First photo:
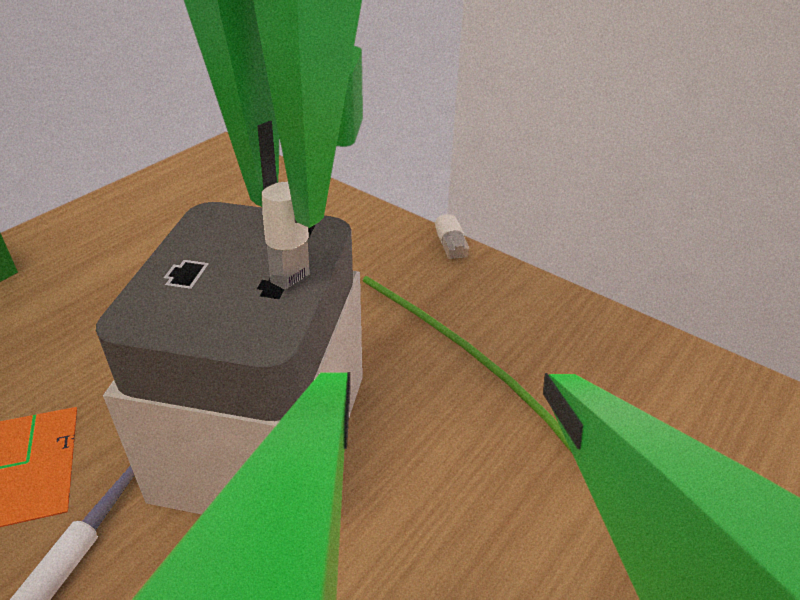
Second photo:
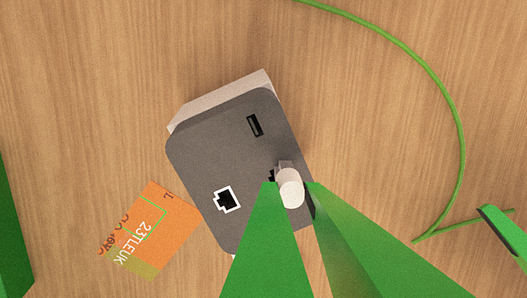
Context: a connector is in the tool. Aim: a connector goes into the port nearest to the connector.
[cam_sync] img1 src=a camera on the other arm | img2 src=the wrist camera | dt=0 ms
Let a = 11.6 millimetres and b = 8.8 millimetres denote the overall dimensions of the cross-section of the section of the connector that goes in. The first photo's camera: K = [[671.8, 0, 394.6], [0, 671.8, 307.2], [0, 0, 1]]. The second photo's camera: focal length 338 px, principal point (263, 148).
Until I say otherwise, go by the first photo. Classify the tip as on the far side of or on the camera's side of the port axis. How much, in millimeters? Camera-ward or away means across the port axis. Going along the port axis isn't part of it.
Far side, 1.3 mm

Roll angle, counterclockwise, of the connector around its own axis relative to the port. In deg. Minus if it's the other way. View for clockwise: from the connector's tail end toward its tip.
-25

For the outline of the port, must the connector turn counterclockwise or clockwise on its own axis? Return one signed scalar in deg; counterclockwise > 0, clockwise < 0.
25

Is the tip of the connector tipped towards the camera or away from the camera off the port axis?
Towards

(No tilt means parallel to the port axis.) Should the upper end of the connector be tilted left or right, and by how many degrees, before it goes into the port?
Left, 2 degrees

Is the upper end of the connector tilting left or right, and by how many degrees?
Right, 2 degrees
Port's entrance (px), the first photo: (275, 286)
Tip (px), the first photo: (290, 278)
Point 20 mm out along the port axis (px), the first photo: (268, 236)
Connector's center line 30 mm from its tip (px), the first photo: (283, 197)
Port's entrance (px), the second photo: (279, 177)
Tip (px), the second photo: (284, 170)
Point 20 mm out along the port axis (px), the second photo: (283, 194)
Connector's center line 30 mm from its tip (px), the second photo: (291, 193)
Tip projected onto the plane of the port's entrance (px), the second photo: (284, 169)
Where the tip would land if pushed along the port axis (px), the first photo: (290, 282)

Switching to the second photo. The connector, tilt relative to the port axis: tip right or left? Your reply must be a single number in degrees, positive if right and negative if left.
0
